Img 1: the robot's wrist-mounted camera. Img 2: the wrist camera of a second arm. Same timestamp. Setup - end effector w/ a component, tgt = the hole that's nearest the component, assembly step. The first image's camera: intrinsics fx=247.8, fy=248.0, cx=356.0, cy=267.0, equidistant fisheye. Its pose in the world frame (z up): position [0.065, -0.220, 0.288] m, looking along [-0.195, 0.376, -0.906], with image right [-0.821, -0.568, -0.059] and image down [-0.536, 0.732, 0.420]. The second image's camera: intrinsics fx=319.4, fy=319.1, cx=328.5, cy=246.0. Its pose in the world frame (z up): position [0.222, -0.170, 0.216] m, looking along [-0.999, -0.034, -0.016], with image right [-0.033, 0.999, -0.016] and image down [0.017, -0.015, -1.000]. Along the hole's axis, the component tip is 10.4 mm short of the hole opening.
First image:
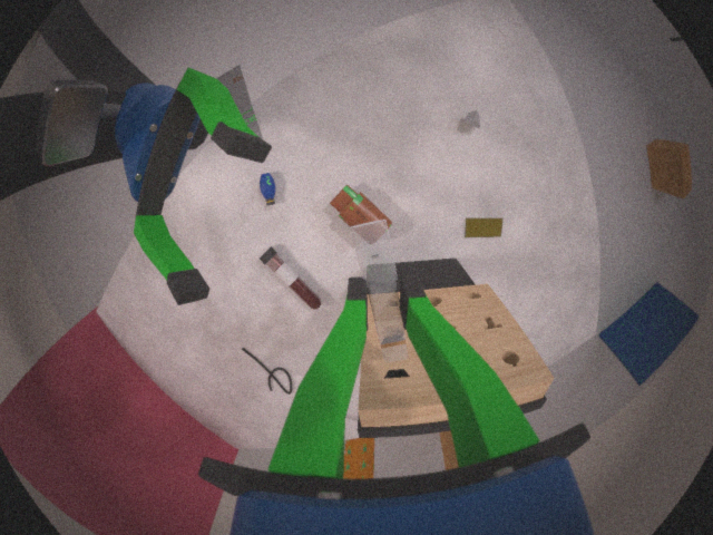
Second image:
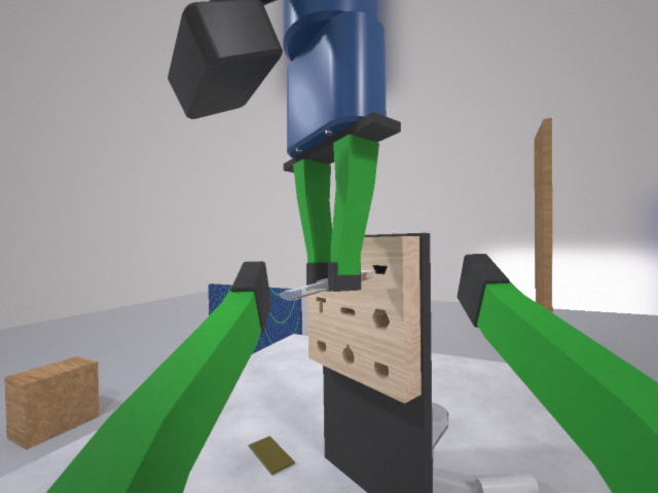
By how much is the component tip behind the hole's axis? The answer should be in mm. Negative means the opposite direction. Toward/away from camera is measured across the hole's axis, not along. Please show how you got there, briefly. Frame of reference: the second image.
The second image: leading end at (370, 273), hole at (379, 269)
The first image: leading end at (396, 358), hole at (396, 373)
Let g be the gap along the axis, d the offset away from the second image's camera, and s the offset downward in the second image
s ≈ 1.9 mm
In the second image it looks 7.1 mm out along the axis: 0.67 g + 0.74 d = 7.1
In the first image it looks -0.1 mm across the axis (right is positive): 0.98 d - 0.19 s = -0.1
Solving: g = 10.3 mm, d = 0.3 mm
Final answer: 0.3
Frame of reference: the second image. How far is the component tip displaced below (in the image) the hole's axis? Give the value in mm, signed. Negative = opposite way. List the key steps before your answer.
Leading end at (370, 273), hole at (379, 269)
Gap along the axis ≈ 10.4 mm
Pushed straight in, it lands at (379, 272)
Its miss has a component of 2.7 px toward the bottom of the picture
Scale that way ≈ 1.39 px/mm
Offset = 2.7 / 1.39 = 1.9 mm
Final answer: 1.9
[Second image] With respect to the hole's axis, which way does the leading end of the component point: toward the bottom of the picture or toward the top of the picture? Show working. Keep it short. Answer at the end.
Leading end at (370, 273)
50 mm back along its center line: (319, 287)
If it were straight, that would be at (312, 279)
The difference has a component of 8.1 px toward the bottom of the picture
At about 1.68 px/mm, that's 8.1 / 1.68 = 4.8 mm
Its rear end leans asin(4.8 / 50) = 6° that way, so its leading end points toward the top of the picture
Final answer: up
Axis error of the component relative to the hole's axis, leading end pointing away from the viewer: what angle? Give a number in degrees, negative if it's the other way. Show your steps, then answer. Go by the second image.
If it were straight, the component would be seen about 44° from end-on
It's seen about 38° from end-on
Its rear end leans 44 - 38 = 6° toward the viewer, so its leading end points away from the viewer
Final answer: 6
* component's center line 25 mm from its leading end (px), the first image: (388, 321)
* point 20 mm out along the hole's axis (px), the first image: (396, 348)
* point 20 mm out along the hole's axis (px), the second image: (360, 271)
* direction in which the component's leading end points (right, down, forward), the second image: [0.69, -0.10, 0.72]
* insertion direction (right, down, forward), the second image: [0.77, -0.02, 0.63]
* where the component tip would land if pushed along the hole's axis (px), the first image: (396, 371)
